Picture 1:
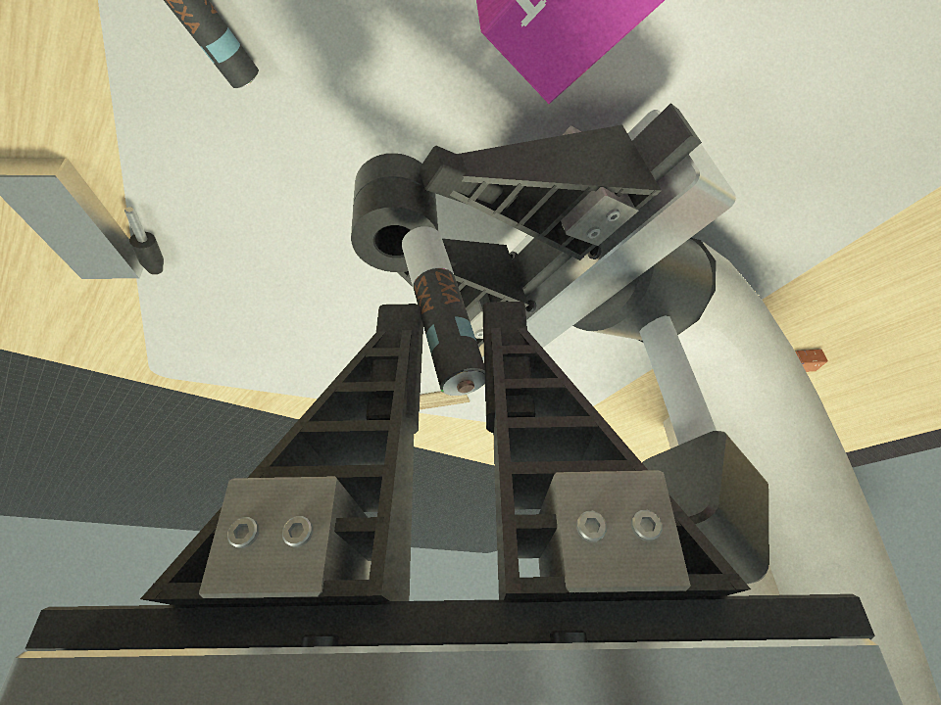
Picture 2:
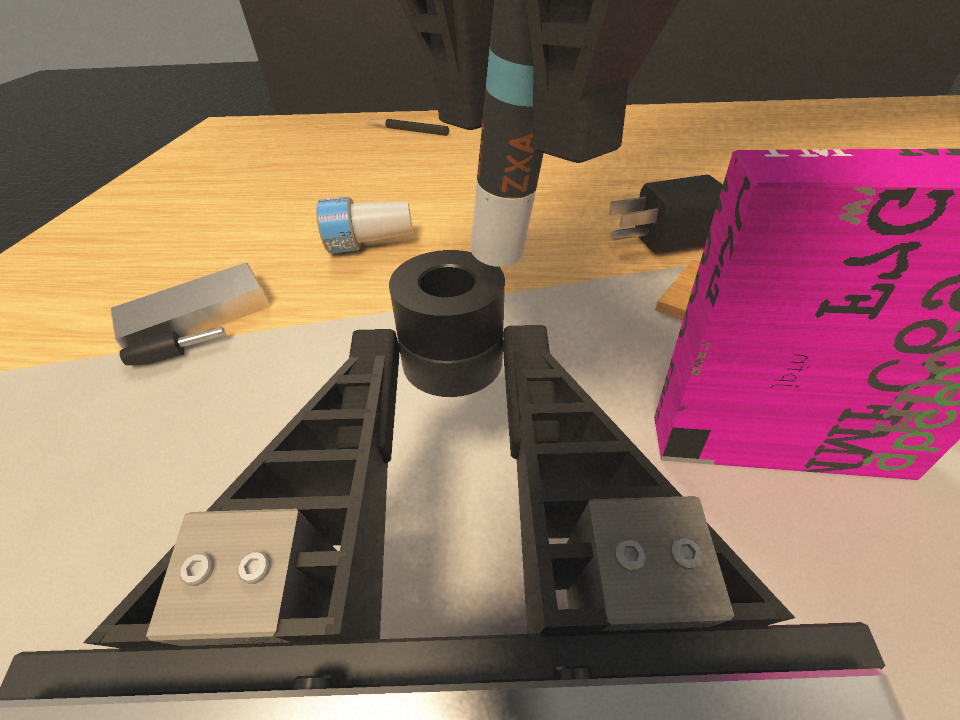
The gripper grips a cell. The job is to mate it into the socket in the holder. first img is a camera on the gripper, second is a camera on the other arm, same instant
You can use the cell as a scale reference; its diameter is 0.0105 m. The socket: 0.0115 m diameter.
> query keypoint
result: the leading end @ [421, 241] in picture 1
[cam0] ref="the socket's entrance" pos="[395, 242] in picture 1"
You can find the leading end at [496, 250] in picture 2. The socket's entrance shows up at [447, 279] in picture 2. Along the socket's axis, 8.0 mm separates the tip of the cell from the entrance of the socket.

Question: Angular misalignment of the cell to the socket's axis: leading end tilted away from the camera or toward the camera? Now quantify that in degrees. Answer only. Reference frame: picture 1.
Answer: 1.0° away

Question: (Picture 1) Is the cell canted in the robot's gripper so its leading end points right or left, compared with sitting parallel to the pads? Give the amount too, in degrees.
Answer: 14.5° left

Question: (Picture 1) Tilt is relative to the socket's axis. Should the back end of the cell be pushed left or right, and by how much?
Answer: Left, 10.0°

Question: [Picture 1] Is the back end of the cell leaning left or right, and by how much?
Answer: Right, 10.0°

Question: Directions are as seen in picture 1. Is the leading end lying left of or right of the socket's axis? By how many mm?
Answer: 6.9 mm right

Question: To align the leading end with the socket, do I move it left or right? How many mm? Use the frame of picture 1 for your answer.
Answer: 6.9 mm left

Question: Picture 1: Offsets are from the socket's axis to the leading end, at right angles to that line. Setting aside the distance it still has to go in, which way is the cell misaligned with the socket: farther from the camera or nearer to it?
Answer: Nearer

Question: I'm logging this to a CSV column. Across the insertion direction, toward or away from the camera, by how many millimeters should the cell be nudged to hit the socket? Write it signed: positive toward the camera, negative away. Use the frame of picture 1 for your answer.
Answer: -7.8

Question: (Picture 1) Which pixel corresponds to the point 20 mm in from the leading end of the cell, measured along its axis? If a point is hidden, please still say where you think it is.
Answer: [439, 298]

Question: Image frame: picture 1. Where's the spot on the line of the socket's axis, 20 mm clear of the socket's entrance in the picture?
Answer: [396, 296]

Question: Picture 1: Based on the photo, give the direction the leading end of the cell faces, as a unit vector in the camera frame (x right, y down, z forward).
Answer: [-0.26, -0.81, 0.53]

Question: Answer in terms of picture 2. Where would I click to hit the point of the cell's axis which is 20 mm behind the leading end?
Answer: [511, 153]

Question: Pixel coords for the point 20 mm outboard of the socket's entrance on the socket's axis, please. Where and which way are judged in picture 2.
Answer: [440, 188]

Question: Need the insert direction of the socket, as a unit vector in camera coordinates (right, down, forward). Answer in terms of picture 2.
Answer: [0.01, 0.73, 0.69]

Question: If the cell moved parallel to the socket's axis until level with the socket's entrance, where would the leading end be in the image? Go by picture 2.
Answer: [496, 284]

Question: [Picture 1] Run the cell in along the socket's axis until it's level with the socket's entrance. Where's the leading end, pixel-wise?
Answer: [420, 220]

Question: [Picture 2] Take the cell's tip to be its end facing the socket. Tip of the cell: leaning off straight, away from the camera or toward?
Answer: Away

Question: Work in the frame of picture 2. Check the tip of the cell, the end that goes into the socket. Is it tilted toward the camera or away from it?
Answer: Away from it
